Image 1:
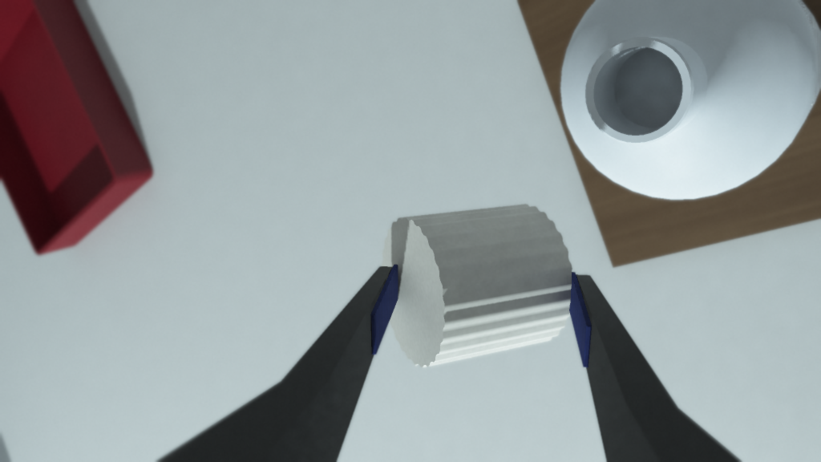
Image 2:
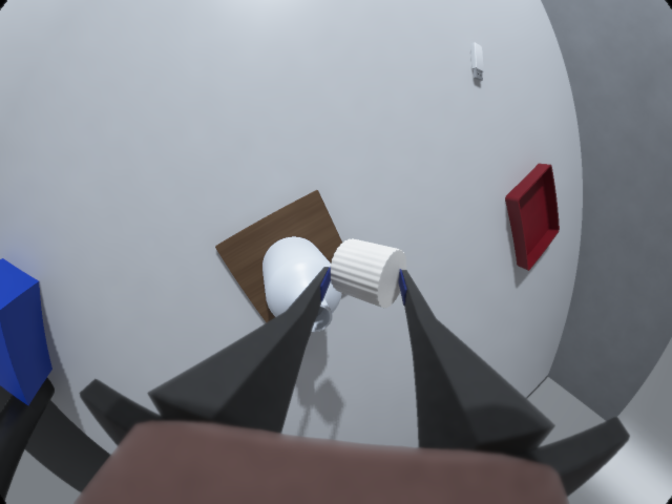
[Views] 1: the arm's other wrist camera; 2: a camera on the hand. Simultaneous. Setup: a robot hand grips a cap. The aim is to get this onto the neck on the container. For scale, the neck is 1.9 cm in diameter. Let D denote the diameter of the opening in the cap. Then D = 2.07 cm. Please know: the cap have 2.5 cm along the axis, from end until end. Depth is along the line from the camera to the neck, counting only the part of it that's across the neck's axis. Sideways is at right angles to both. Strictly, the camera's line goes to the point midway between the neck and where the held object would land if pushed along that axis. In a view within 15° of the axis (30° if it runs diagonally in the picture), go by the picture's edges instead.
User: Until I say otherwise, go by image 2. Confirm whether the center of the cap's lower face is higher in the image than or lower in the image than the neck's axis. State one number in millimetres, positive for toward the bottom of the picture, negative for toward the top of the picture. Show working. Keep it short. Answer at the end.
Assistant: Leading end at (347, 265), neck at (316, 318)
Gap along the axis ≈ 10.8 mm
Pushed straight on, it lands at (340, 258)
Its miss has a component of 56.5 px toward the top of the picture
Scale that way ≈ 1.66 px/mm
Offset = 56.5 / 1.66 = 34.0 mm
Answer: -34.0

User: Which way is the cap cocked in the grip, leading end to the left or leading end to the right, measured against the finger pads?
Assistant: left
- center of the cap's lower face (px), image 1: (529, 272)
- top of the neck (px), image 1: (636, 92)
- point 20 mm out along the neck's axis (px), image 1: (602, 100)
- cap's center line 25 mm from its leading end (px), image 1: (411, 291)
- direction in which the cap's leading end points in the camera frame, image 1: [0.91, -0.11, 0.40]
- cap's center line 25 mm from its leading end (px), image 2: (392, 279)
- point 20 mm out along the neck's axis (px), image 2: (326, 338)
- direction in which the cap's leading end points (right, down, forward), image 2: [-0.77, -0.20, 0.61]
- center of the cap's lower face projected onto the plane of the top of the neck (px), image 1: (550, 257)
